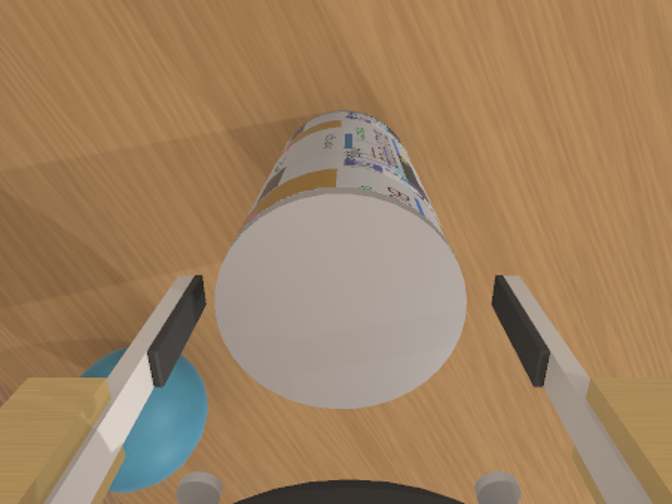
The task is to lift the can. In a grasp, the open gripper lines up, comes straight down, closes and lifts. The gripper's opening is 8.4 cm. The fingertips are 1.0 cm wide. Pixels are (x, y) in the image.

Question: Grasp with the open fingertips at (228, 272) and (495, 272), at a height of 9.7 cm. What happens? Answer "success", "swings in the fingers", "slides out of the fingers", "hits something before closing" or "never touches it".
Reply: success
